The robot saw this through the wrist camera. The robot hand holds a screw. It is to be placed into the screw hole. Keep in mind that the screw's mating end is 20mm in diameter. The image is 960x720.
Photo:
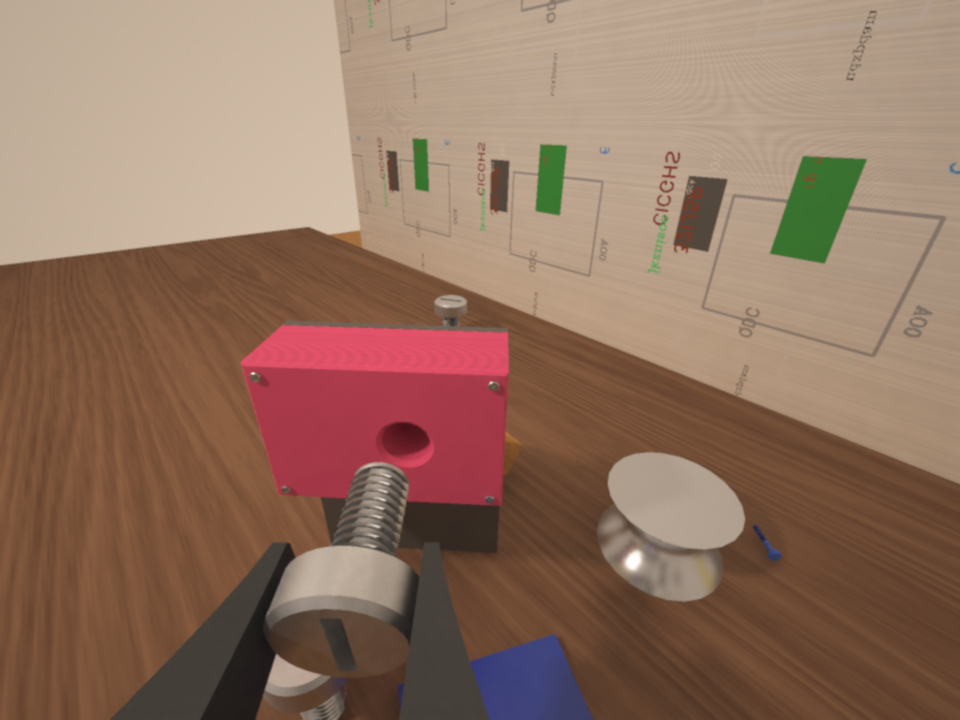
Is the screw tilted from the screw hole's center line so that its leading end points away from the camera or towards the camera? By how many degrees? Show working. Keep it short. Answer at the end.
Leading end at (381, 481)
50 mm back along its center line: (342, 635)
If it were straight, that would be at (330, 628)
The difference has a component of 5.0 px away from the camera
At about 2.25 px/mm, that's 5.0 / 2.25 = 2.2 mm
Its tail end leans asin(2.2 / 50) = 3° that way, so its leading end points towards the camera
So: Towards, 3 degrees
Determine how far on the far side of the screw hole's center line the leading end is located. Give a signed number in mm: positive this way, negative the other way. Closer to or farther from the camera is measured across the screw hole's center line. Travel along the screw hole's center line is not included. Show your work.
Leading end at (381, 481), screw hole at (405, 445)
Gap along the axis ≈ 29.7 mm
Pushed straight in, it lands at (399, 428)
Its miss has a component of 14.3 px towards the camera
Scale that way ≈ 1.88 px/mm
Offset = 14.3 / 1.88 = 7.6 mm
So: -7.6
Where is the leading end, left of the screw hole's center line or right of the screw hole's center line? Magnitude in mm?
Left, 4.1 mm
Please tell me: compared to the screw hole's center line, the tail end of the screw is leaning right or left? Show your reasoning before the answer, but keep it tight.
Leading end at (381, 481)
50 mm back along its center line: (342, 635)
If it were straight, that would be at (330, 628)
The difference has a component of 13.6 px right
At about 4.08 px/mm, that's 13.6 / 4.08 = 3.3 mm
Its tail end leans asin(3.3 / 50) = 4° that way, so its leading end points left
So: Right
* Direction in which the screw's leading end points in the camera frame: [0.00, -0.53, 0.85]
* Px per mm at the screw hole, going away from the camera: 1.8
